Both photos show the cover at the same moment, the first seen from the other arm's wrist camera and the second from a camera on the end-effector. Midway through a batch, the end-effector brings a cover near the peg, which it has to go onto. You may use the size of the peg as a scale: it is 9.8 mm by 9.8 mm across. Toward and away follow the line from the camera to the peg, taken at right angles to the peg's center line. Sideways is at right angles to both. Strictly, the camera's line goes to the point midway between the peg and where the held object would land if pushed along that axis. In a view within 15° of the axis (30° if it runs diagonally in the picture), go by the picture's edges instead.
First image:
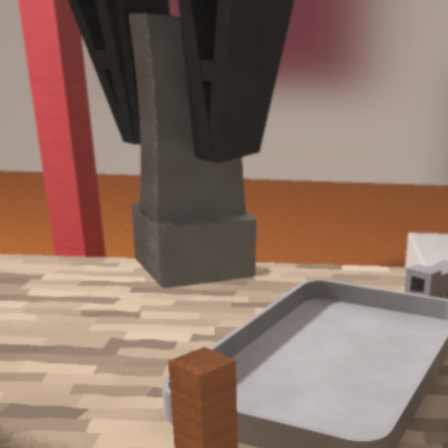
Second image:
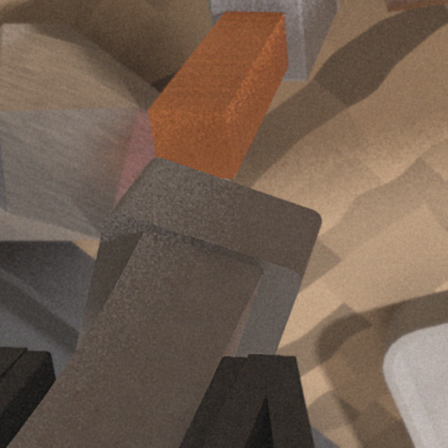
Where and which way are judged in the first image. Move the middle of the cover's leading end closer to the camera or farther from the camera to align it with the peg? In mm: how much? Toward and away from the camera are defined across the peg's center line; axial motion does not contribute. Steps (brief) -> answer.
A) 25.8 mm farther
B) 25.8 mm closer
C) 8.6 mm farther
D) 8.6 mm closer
The first image: leading end at (194, 267), peg at (202, 360)
The second image: leading end at (218, 252), peg at (191, 145)
Let g be the gap along the axis, d the offset away from the first image's camera, and s the offset to the right in the first image
s ≈ -0.6 mm
In the first image it looks 19.1 mm out along the axis: 0.9 g + 0.43 d = 19.1
In the second image it looks 8.7 mm across the axis (right is positive): 1.0 d - 0.09 s = 8.7
Solving: g = 17.1 mm, d = 8.6 mm
Answer: D

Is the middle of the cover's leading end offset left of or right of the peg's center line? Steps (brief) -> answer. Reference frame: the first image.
Leading end at (194, 267), peg at (202, 360)
Gap along the axis ≈ 17.0 mm
Pushed straight on, it lands at (198, 343)
Its miss has a component of 3.1 px left
Scale that way ≈ 4.82 px/mm
Offset = 3.1 / 4.82 = 0.6 mm
Answer: left

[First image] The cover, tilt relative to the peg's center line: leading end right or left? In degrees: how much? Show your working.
Leading end at (194, 267)
20 mm back along its center line: (191, 167)
If it were straight, that would be at (189, 167)
The difference has a component of 2.5 px right
At about 5.29 px/mm, that's 2.5 / 5.29 = 0.5 mm
Its tail end leans asin(0.5 / 20) = 1° that way, so its leading end points left
Answer: left, 1°

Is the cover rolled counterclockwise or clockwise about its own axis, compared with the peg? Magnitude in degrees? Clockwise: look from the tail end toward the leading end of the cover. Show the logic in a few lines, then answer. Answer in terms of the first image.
Across its leading end, its midline runs from (146, 272) to (238, 262)
Matched to the peg, that would run from (154, 278) to (229, 258)
So it's rolled about 20° clockwise
Answer: clockwise, 20°

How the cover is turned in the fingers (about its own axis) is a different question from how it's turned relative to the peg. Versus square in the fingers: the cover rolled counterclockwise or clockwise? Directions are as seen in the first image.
clockwise

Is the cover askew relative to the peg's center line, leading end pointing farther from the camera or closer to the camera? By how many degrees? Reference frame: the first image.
farther, 1°
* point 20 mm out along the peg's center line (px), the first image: (197, 266)
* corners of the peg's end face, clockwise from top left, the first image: (167, 360), (204, 346), (236, 360), (199, 375)
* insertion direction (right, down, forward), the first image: [-0.03, 0.91, 0.42]
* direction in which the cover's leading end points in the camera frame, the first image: [-0.06, 0.90, 0.44]
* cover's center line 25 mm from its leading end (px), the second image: (137, 410)
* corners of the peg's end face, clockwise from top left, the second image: (147, 110), (225, 111), (233, 178), (159, 177)
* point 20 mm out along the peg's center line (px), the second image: (140, 228)
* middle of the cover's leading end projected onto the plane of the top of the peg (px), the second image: (251, 180)
